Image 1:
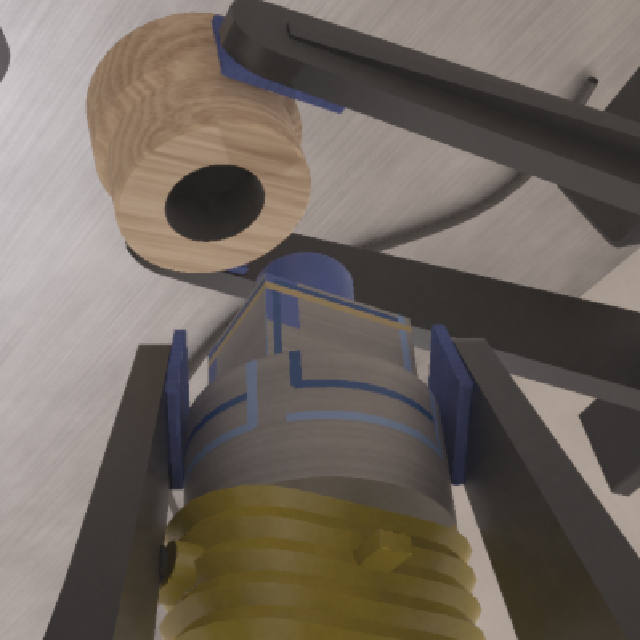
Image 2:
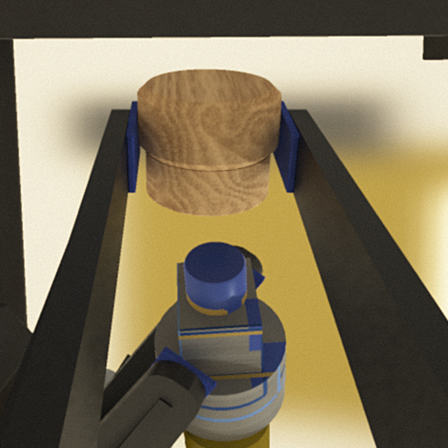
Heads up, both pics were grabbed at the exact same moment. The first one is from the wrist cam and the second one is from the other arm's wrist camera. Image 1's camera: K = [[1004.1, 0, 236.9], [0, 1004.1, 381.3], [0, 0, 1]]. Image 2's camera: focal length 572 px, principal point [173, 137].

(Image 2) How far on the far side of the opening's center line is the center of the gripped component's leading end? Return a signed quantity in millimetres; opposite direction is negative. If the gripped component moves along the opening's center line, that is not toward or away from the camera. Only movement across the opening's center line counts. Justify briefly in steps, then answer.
Image 2: tip at [214, 261], opening at [206, 188]
Image 1: tip at [303, 285], opening at [215, 204]
Let g be the gap along the axis, d the offset away from image 2's camera, and s the offset to the right in image 2
s ≈ 2.0 mm
In image 2 it looks 15.3 mm out along the axis: 0.9 g - 0.43 d = 15.3
In image 1 it looks 8.4 mm across the axis (right is positive): -0.85 d - 0.52 s = 8.4
Solving: g = 11.7 mm, d = -11.1 mm
Answer: -11.1

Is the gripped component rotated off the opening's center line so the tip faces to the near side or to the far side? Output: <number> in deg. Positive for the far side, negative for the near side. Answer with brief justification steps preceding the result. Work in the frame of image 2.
Tip at [214, 261]
50 mm back along its center line: [224, 408]
If it were straight, that would be at [209, 440]
The difference has a component of 29.8 px to the far side
At about 3.28 px/mm, that's 29.8 / 3.28 = 9.1 mm
Its rear end leans asin(9.1 / 50) = 10° that way, so its tip points to the near side
Answer: -10

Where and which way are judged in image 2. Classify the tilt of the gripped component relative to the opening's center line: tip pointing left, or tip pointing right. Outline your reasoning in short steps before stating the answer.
Tip at [214, 261]
50 mm back along its center line: [224, 408]
If it were straight, that would be at [209, 440]
The difference has a component of 14.7 px right
At about 4.05 px/mm, that's 14.7 / 4.05 = 3.6 mm
Its rear end leans asin(3.6 / 50) = 4° that way, so its tip points left
Answer: left
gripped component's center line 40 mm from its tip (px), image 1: [319, 554]
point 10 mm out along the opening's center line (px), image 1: [229, 256]
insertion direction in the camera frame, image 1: [-0.20, -0.78, 0.59]
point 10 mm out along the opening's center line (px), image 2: [205, 228]
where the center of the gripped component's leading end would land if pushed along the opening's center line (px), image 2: [215, 212]
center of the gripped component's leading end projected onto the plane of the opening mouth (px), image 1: [283, 225]
